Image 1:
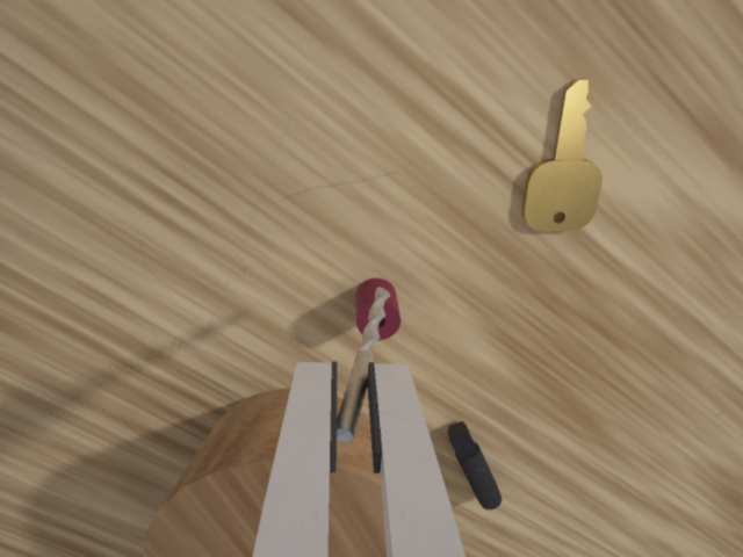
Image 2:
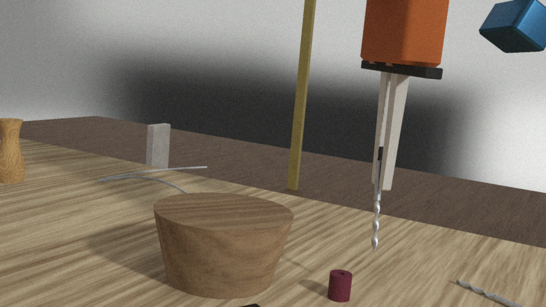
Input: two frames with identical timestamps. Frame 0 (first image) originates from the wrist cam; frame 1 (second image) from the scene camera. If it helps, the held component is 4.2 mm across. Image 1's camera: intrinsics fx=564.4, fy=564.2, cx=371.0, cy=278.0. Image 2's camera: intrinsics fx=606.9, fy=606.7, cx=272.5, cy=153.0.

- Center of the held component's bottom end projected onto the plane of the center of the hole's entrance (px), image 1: (379, 265)
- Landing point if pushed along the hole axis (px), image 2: (371, 273)
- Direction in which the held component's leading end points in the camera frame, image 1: [0.15, -0.45, 0.88]
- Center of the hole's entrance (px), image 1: (378, 321)

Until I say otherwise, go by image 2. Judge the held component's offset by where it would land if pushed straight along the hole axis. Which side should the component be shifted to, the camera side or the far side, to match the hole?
The camera side, 7.2 mm.
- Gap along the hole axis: 16.0 mm

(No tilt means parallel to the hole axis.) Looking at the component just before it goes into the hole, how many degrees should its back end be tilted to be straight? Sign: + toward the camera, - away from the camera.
+11°

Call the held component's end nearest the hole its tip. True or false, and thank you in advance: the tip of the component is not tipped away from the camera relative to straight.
True
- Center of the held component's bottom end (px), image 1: (383, 291)
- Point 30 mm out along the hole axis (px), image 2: (346, 227)
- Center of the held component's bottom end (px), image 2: (374, 250)
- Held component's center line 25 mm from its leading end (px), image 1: (369, 341)
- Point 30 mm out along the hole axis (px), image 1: (385, 381)
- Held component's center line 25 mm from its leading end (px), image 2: (376, 210)
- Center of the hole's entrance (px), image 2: (341, 273)
